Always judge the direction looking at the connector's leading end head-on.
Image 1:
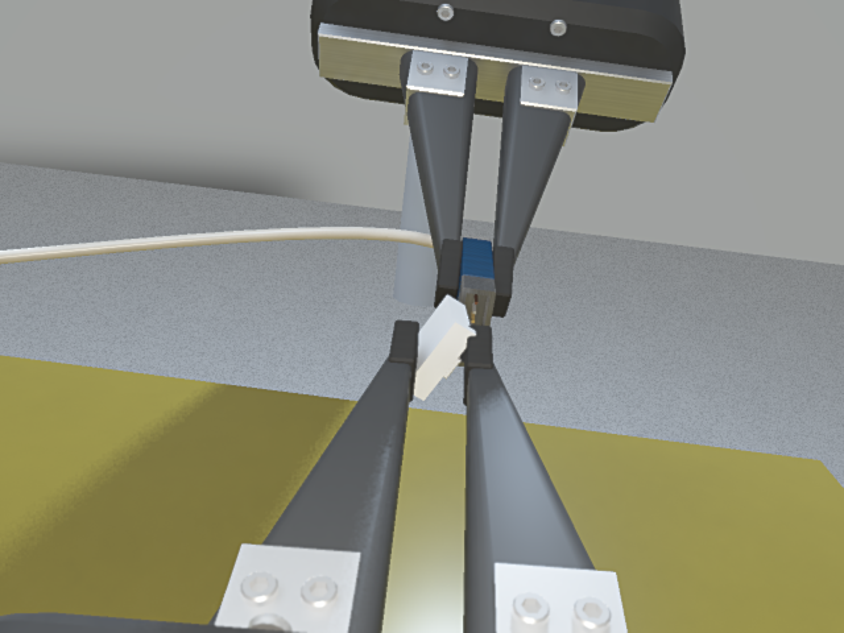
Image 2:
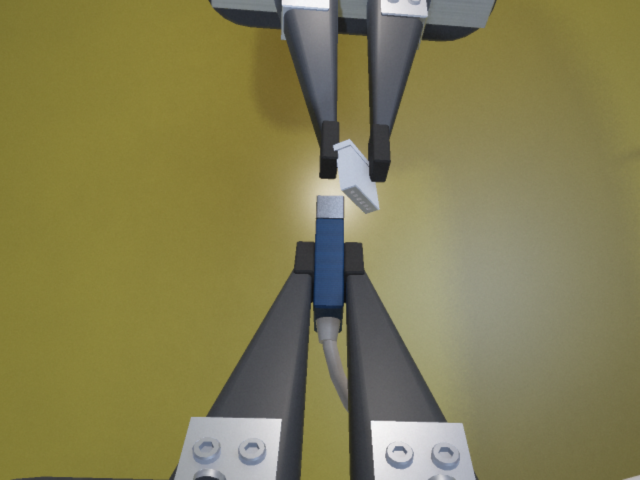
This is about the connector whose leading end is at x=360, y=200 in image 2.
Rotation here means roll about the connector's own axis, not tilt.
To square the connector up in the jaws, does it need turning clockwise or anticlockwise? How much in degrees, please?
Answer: 32° clockwise
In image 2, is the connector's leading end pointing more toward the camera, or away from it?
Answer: toward
